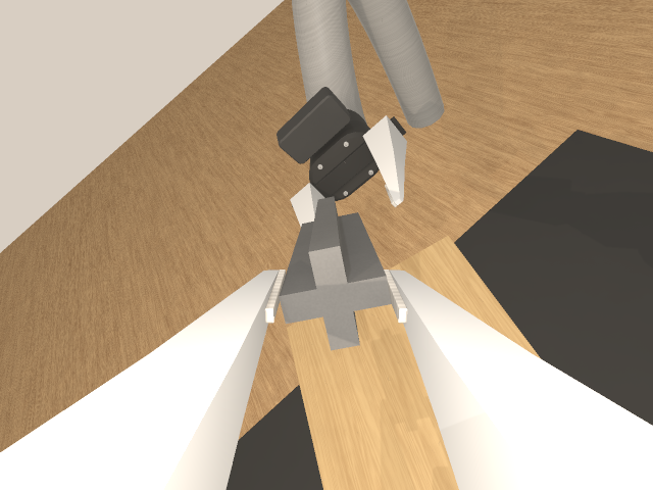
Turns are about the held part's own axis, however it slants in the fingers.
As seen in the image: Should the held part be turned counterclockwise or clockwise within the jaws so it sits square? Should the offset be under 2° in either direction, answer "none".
clockwise
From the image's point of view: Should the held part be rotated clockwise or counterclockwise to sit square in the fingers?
clockwise
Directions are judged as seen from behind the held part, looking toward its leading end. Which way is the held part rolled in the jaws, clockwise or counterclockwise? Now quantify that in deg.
12° counterclockwise
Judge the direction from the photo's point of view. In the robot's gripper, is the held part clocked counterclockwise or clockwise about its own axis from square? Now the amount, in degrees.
12° counterclockwise
